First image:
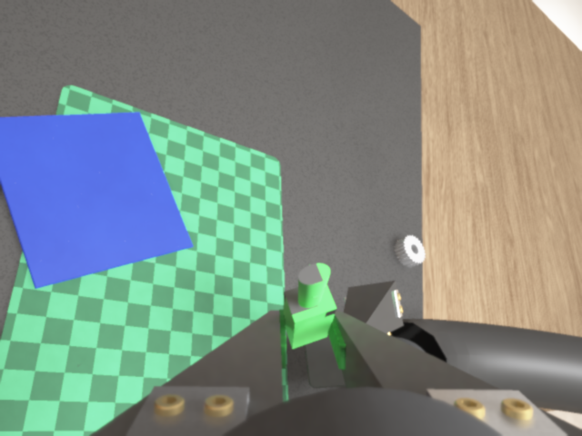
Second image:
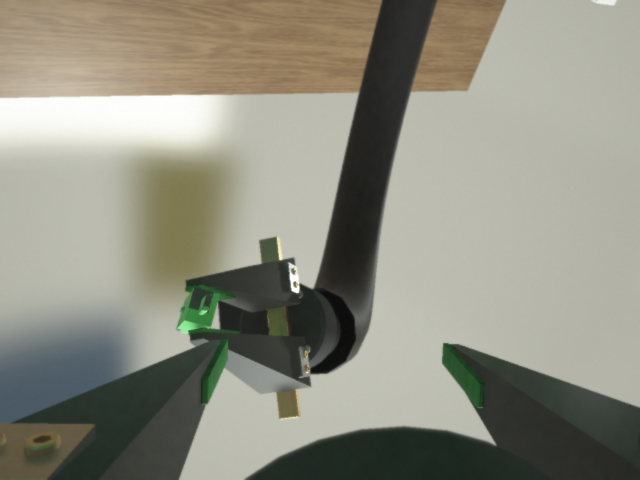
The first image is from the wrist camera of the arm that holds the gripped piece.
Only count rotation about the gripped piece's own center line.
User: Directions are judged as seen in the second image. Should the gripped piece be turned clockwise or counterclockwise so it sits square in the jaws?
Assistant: counterclockwise

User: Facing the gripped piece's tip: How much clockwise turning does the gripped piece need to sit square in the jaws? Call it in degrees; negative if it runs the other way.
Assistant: -20

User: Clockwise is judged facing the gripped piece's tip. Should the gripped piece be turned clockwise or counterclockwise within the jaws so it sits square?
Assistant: counterclockwise
